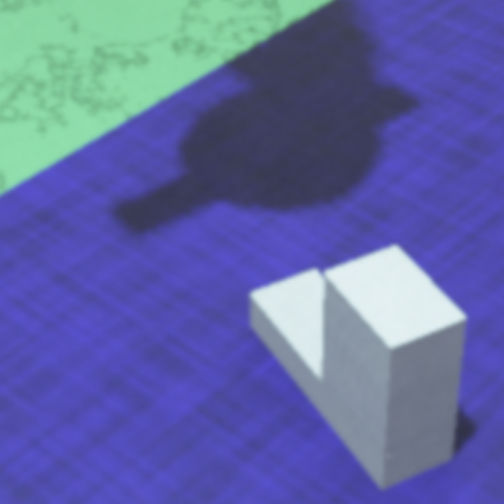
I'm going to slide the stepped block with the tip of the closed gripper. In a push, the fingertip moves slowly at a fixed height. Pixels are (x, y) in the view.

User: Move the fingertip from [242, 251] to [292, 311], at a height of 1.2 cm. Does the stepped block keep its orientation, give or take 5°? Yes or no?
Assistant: Yes
